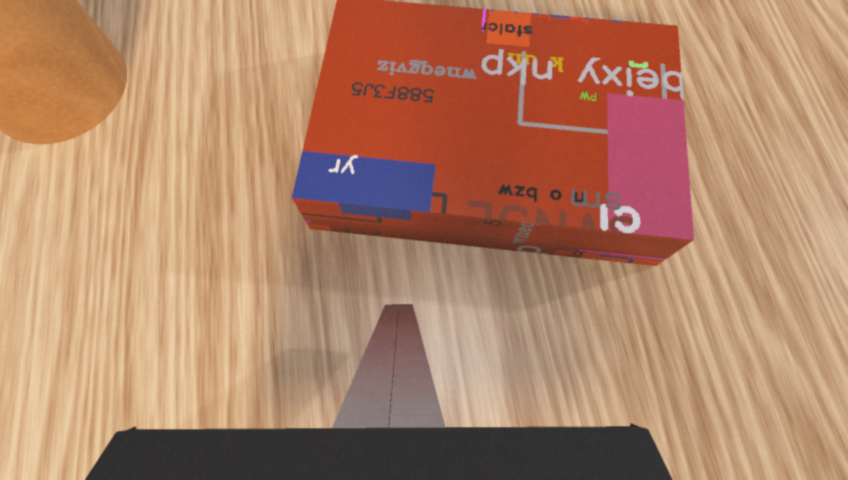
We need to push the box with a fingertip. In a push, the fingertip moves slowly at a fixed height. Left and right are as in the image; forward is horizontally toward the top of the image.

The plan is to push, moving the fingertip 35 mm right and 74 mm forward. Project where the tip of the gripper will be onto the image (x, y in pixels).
(484, 144)

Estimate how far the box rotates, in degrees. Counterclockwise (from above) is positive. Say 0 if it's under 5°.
0
